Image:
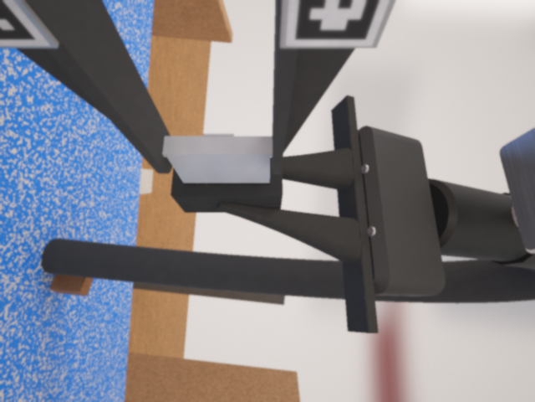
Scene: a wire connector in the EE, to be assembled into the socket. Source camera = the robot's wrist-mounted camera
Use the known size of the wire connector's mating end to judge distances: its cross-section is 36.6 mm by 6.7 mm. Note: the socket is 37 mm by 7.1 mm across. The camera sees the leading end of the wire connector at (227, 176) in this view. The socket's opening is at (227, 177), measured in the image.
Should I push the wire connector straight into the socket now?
Yes. It's lined up and straight, so push it straight in.
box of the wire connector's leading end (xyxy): [183, 168, 269, 183]
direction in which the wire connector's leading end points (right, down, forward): [0.00, 0.33, 0.95]
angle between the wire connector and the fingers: 0°
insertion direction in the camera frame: [0.00, 0.33, 0.95]
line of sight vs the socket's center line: 24°
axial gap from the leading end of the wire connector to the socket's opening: 1.2 mm
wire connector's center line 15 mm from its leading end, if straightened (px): (222, 160)
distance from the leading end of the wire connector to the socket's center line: 0.0 mm
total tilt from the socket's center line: 0°
